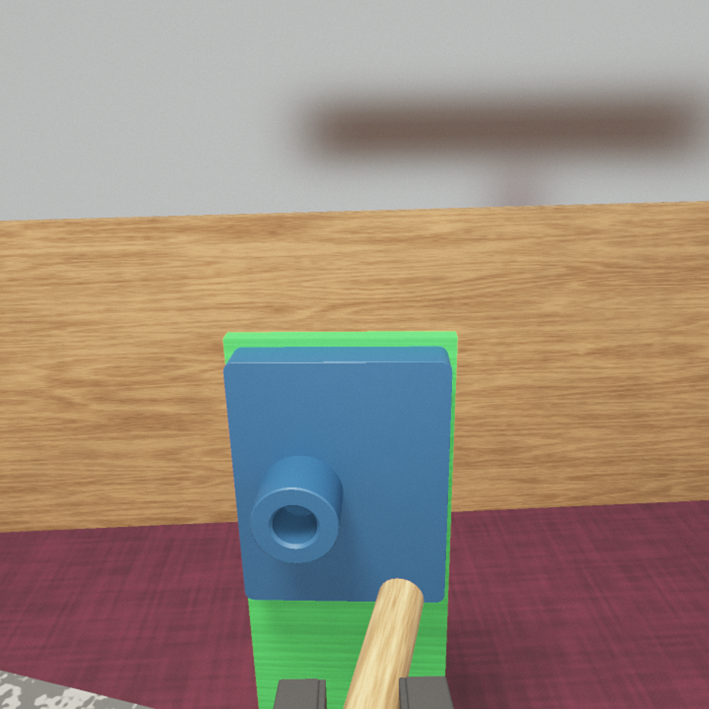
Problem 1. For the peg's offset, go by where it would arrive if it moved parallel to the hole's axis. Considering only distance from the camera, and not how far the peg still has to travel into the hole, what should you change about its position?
Move it closer to the camera

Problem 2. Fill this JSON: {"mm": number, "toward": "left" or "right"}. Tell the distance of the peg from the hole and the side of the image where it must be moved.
{"mm": 29.9, "toward": "left"}

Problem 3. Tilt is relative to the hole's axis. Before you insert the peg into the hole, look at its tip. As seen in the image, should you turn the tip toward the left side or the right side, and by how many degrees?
The left side, 11 degrees
